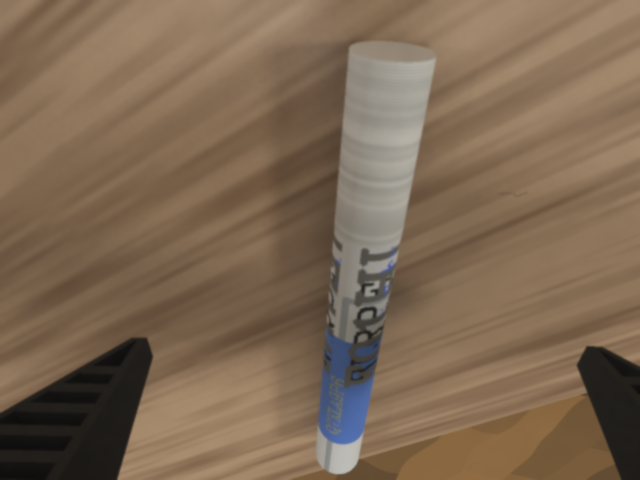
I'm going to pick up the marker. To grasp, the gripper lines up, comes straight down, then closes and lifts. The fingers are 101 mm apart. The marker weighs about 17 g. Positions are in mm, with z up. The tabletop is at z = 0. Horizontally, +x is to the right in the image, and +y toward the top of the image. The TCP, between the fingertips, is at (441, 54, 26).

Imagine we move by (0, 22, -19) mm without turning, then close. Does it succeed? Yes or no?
Yes
